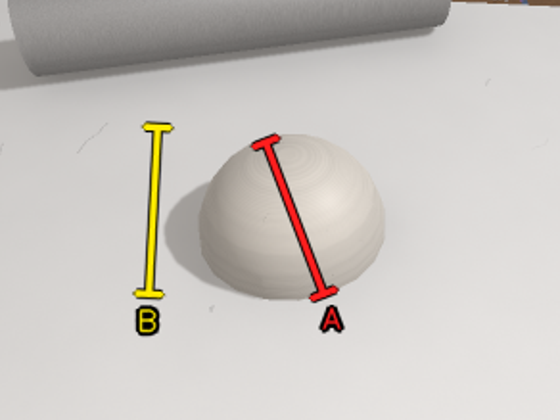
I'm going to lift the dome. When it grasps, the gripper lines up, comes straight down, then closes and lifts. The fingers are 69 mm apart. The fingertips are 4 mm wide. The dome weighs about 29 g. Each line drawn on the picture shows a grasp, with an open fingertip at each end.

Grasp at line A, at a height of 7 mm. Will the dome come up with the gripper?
Yes.
